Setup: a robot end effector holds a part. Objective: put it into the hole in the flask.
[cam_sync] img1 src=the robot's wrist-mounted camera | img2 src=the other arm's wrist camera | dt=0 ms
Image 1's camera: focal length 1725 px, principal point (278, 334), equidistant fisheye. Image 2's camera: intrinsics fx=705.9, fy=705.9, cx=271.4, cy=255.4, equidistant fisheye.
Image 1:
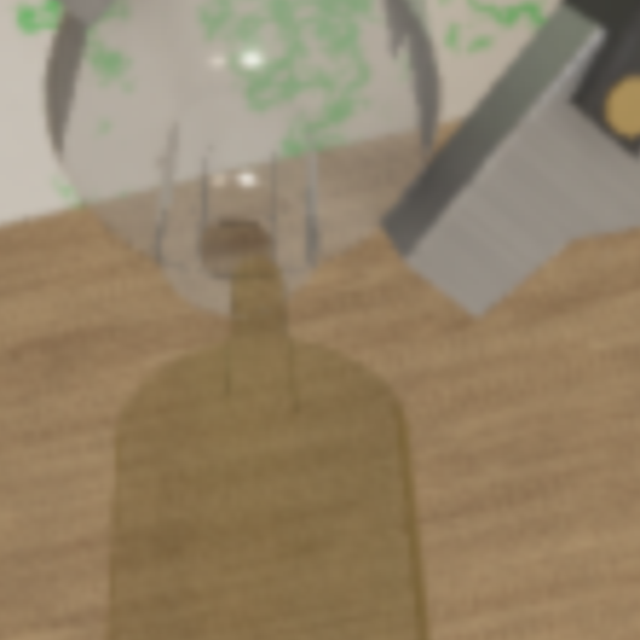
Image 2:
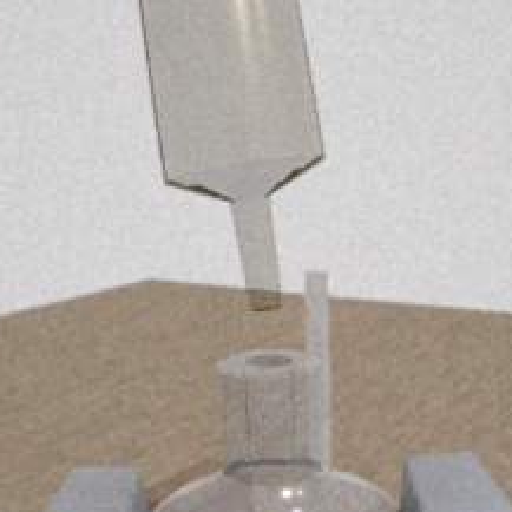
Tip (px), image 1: (257, 276)
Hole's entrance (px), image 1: (236, 250)
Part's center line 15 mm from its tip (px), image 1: (262, 445)
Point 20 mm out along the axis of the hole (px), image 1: (230, 428)
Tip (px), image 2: (267, 308)
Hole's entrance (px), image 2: (267, 360)
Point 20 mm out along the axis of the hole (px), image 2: (260, 181)
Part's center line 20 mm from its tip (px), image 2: (237, 124)
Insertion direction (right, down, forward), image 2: [0.04, 0.99, 0.12]
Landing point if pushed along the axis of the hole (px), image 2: (269, 367)
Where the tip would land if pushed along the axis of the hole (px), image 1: (258, 225)
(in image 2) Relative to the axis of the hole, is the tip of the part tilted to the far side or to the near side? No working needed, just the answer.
Near side
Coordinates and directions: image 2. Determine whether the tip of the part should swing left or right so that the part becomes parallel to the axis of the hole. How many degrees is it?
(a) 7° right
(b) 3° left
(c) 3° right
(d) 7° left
d
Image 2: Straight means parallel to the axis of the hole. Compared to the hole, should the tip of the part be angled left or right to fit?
Left.
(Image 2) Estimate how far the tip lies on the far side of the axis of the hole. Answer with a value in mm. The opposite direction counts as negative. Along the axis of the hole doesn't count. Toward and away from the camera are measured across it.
-3
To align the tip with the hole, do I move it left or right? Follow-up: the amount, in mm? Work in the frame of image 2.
0 mm
